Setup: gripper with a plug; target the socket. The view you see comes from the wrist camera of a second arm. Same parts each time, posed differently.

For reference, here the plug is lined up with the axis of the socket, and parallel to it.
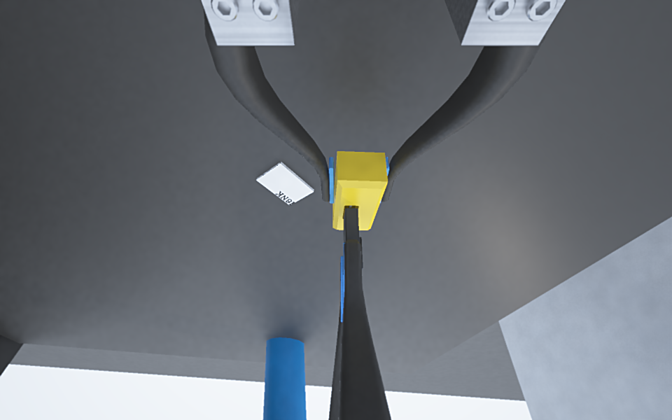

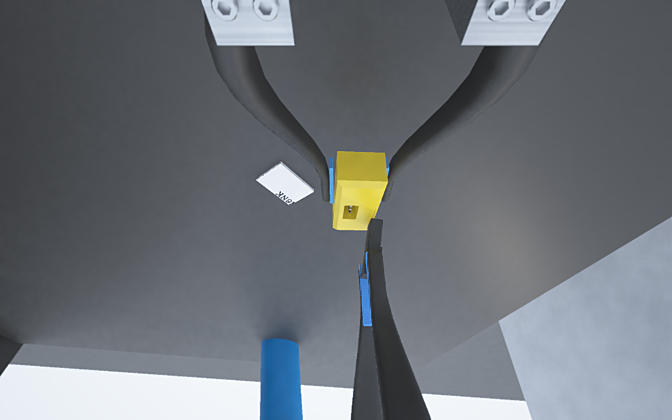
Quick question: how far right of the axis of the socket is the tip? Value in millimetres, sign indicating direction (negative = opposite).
10.8
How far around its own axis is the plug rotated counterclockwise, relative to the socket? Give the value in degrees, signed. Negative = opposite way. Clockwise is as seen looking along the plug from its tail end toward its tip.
0.3
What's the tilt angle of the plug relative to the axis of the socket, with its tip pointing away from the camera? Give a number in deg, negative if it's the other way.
-5.4
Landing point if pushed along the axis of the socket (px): (374, 220)
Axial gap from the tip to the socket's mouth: 1.2 mm

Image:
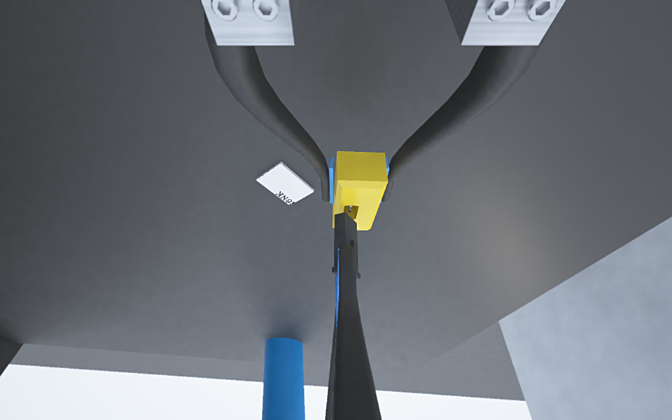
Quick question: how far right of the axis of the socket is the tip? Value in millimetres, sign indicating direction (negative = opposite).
-2.0
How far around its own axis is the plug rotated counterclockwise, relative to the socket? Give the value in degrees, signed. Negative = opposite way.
30.6
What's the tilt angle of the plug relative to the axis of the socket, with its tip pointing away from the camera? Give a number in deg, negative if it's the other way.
-0.5
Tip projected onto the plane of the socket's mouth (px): (345, 212)
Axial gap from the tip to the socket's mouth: 3.1 mm

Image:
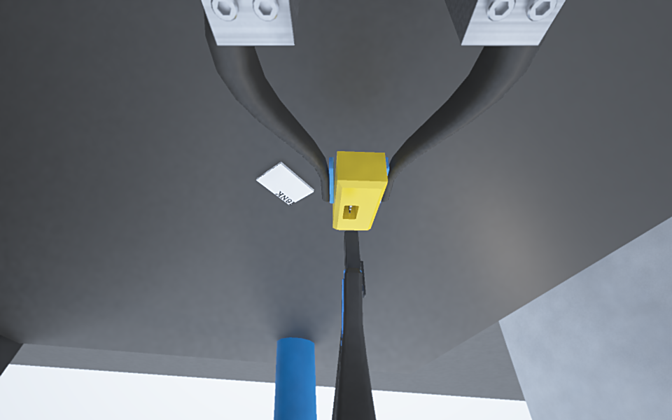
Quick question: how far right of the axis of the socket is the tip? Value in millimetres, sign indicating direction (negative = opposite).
-0.2
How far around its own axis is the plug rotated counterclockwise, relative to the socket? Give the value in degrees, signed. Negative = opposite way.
2.2
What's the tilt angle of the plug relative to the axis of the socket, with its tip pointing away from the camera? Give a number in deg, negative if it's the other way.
5.0
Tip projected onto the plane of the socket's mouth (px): (349, 212)
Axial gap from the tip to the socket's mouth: 11.8 mm

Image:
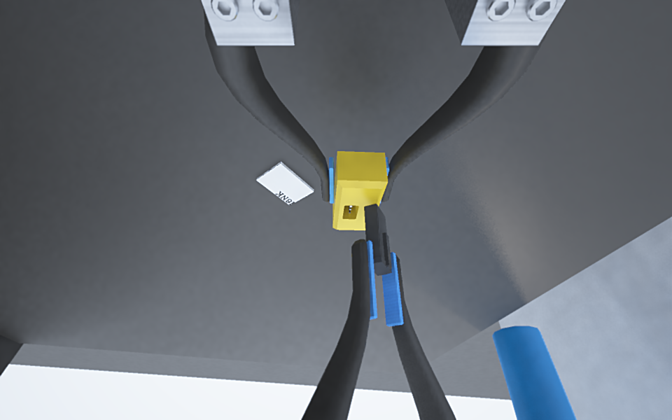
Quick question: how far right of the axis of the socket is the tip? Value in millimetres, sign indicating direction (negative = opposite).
10.4
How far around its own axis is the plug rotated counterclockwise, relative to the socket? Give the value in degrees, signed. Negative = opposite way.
28.4
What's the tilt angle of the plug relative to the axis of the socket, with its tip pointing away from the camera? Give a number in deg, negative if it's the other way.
2.7
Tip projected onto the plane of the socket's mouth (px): (374, 205)
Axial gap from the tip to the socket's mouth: 2.9 mm

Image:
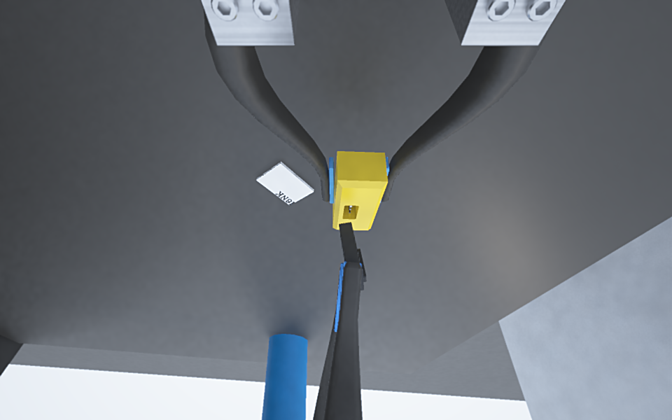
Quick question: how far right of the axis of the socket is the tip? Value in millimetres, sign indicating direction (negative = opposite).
-2.1
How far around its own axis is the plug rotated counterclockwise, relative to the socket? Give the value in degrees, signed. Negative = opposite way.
7.7
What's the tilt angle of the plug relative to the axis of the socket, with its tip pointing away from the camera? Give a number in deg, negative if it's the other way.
18.7
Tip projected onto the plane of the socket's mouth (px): (345, 214)
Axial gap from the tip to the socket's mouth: 8.5 mm

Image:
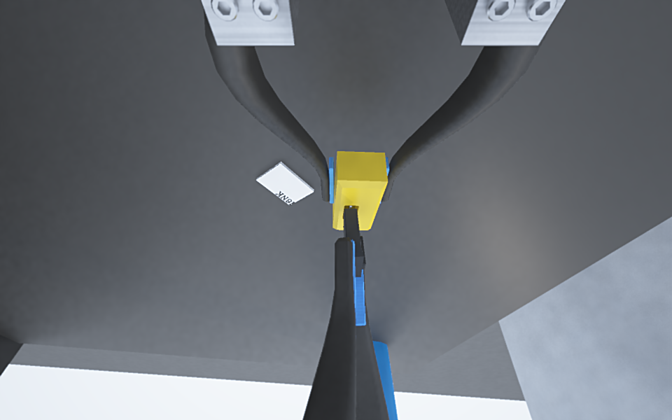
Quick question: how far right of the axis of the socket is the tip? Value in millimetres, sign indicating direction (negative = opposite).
-0.3
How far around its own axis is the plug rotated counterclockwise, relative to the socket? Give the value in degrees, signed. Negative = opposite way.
1.9
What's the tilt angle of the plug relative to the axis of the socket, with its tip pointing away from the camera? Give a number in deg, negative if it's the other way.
15.6
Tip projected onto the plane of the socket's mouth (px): (349, 211)
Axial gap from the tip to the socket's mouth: 3.4 mm

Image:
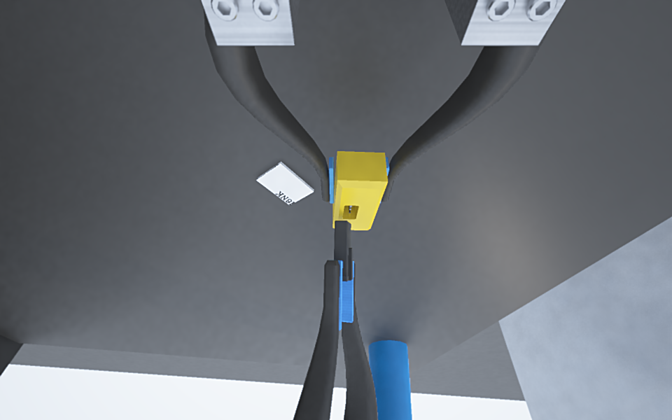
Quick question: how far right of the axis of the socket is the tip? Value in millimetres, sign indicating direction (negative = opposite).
-3.2
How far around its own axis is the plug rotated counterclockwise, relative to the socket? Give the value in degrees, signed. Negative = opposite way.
14.1
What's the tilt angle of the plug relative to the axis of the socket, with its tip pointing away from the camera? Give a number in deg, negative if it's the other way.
-19.5
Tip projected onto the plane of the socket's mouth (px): (343, 215)
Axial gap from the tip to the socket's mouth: 3.5 mm
